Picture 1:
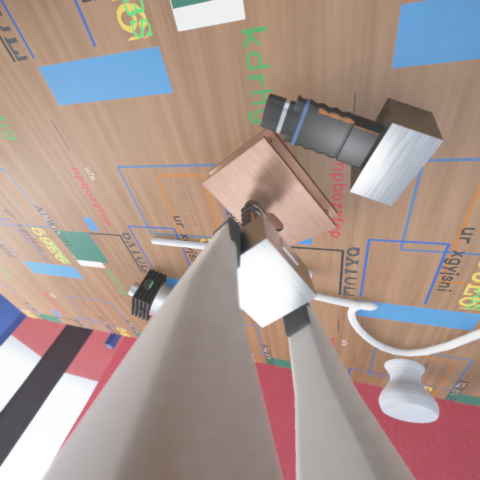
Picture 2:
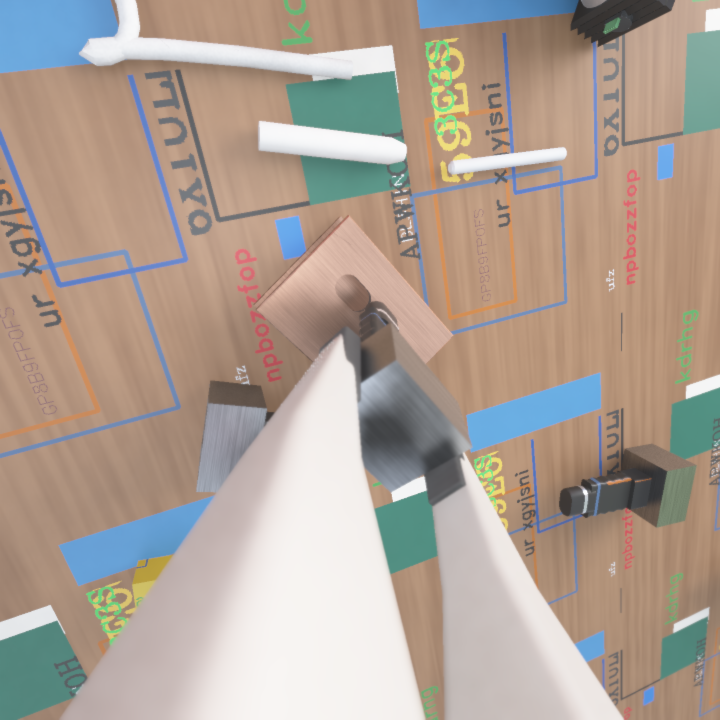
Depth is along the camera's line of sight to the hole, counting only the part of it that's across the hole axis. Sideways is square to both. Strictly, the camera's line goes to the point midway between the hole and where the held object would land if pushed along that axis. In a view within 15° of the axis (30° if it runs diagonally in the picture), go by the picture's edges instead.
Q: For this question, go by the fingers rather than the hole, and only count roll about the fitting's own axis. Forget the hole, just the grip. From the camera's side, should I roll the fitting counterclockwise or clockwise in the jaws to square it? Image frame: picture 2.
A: counterclockwise

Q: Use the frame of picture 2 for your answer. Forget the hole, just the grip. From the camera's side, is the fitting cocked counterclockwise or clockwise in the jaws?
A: clockwise

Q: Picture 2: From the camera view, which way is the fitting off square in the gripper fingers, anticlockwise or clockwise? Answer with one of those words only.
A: clockwise

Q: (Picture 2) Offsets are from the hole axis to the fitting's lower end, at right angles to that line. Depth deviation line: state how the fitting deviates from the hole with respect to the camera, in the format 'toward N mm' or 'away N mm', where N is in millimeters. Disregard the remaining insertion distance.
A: away 13.7 mm

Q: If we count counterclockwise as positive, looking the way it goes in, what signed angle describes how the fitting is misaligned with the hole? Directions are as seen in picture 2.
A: -3°

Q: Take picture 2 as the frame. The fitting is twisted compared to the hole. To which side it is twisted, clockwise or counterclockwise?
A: Clockwise

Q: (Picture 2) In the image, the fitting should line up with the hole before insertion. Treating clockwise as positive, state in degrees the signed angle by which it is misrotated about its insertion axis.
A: +3°

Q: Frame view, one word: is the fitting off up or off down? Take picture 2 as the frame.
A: down

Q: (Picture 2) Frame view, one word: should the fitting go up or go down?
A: up

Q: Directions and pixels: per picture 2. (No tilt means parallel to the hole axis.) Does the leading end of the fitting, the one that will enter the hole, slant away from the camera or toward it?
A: away

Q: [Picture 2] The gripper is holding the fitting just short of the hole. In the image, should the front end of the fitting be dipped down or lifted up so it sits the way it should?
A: down

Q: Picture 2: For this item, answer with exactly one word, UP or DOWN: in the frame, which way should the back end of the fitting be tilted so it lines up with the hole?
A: UP

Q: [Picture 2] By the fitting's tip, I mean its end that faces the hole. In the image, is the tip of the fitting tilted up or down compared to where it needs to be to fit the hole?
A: up
